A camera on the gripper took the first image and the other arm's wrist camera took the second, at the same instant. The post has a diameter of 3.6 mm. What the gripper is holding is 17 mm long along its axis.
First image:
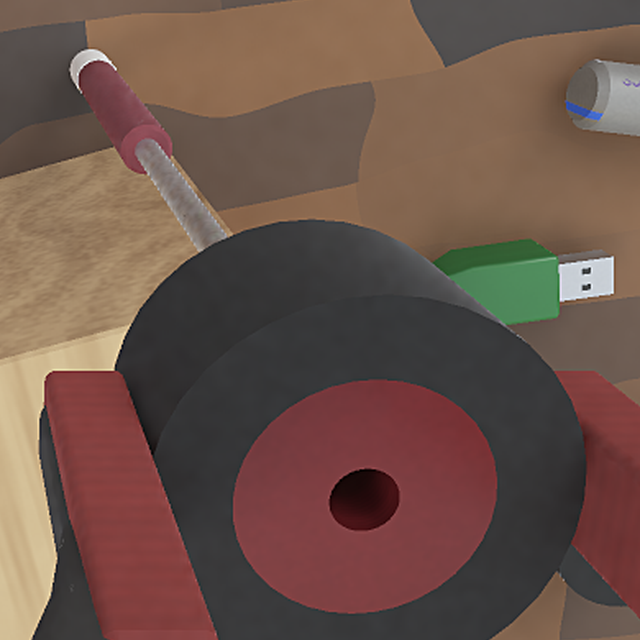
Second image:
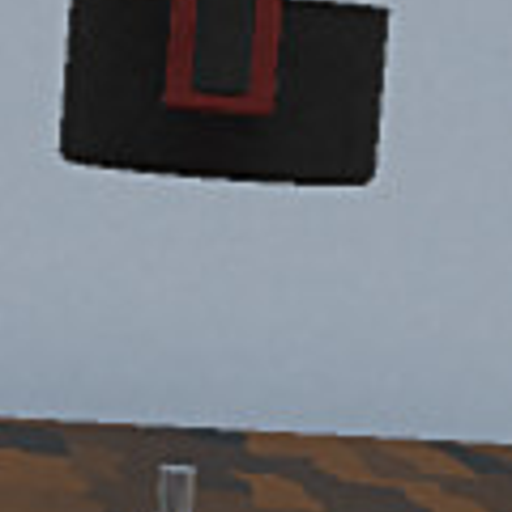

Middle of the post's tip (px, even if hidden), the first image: (222, 257)
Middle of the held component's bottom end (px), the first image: (292, 391)
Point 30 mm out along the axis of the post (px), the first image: (306, 376)
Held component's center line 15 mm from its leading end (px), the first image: (353, 482)
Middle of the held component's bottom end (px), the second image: (216, 172)
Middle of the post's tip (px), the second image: (178, 468)
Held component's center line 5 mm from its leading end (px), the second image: (220, 121)
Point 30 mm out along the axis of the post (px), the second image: (202, 170)
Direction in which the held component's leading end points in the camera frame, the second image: [-0.08, 1.00, 0.06]
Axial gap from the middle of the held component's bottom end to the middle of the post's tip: 30.0 mm
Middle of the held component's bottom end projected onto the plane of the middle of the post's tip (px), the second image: (192, 471)
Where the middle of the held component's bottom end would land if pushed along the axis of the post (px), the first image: (211, 268)
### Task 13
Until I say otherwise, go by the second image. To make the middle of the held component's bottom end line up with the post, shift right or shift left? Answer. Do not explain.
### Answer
Left
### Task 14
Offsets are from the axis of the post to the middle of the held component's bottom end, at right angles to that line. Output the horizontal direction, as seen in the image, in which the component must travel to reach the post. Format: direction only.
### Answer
left
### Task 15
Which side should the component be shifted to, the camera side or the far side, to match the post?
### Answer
The far side, 1.1 mm.
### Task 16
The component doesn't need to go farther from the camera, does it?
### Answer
Yes, it does.
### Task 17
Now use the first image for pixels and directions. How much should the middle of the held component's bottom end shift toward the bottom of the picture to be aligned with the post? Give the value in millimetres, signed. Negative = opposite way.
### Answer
-1.4
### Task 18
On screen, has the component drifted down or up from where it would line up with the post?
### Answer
Down
